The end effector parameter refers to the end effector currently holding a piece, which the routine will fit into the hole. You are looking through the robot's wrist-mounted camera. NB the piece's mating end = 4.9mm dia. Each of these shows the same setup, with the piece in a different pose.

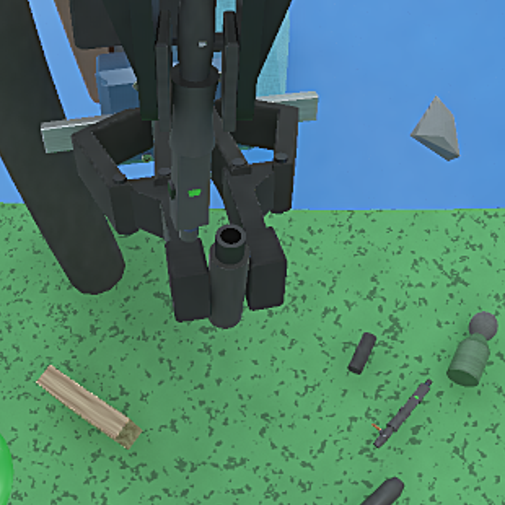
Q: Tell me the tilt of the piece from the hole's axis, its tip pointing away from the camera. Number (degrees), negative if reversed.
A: -1
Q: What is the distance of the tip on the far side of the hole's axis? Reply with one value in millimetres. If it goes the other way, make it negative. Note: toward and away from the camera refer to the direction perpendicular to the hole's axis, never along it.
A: -2

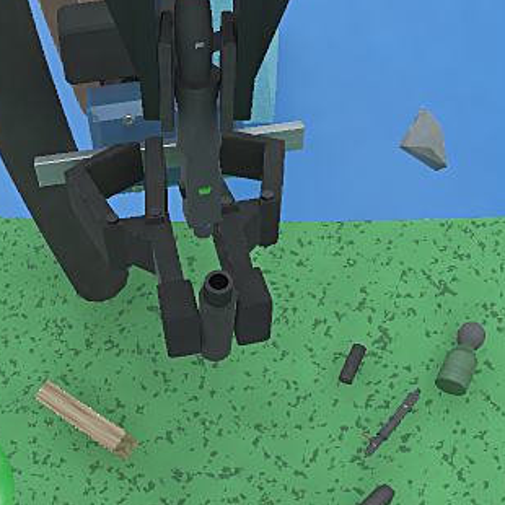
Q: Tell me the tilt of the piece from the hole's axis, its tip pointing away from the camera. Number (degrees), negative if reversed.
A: +1
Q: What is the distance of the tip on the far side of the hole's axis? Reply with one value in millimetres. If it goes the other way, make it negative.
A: +4

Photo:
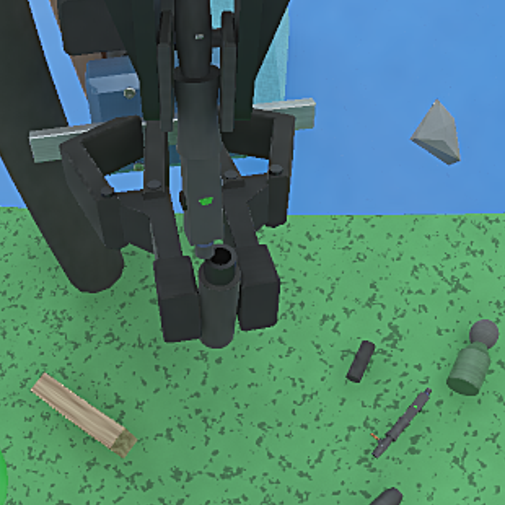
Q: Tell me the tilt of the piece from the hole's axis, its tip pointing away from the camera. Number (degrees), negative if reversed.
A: -9
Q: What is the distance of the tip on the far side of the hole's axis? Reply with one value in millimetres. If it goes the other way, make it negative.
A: 0
